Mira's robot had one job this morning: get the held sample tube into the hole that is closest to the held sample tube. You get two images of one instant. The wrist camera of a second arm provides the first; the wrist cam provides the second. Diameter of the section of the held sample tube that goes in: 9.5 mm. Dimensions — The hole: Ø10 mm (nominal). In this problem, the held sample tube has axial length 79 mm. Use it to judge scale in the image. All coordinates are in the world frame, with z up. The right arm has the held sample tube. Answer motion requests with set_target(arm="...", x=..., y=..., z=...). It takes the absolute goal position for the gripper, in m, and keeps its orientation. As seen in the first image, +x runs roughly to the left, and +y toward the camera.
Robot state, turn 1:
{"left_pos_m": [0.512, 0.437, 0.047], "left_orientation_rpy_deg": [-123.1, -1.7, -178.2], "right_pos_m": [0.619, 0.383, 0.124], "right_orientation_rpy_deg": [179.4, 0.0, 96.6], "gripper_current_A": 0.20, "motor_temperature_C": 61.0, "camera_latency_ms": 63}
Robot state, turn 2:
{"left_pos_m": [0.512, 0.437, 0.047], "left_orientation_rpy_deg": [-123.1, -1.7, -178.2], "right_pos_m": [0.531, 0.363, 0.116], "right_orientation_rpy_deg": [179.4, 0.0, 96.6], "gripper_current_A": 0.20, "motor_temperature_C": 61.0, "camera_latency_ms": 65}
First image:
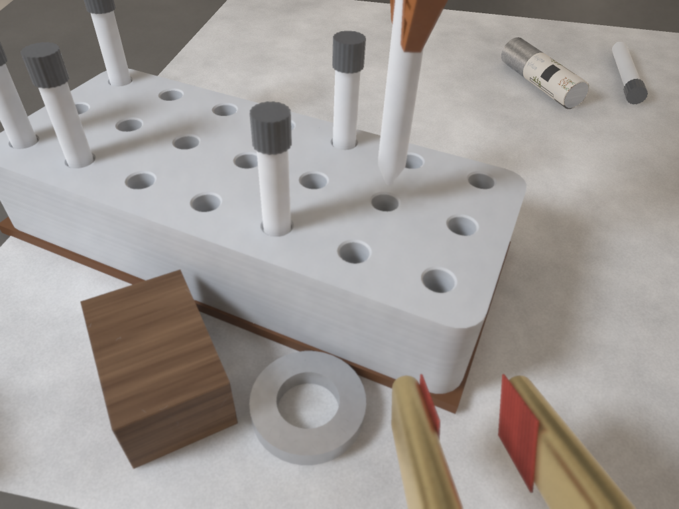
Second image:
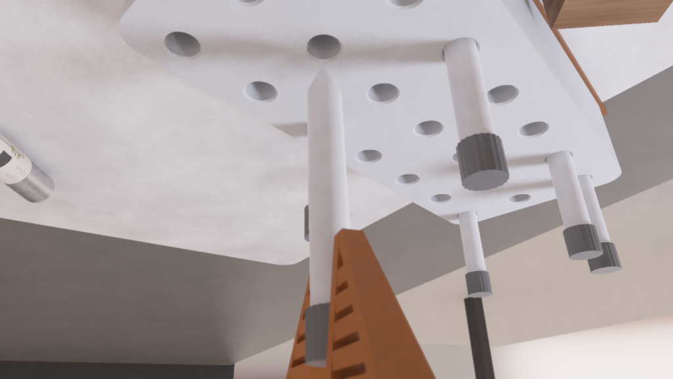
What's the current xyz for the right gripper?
[0.531, 0.363, 0.116]
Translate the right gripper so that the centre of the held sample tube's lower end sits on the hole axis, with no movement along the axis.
set_target(arm="right", x=0.532, y=0.362, z=0.116)
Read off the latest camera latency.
65 ms
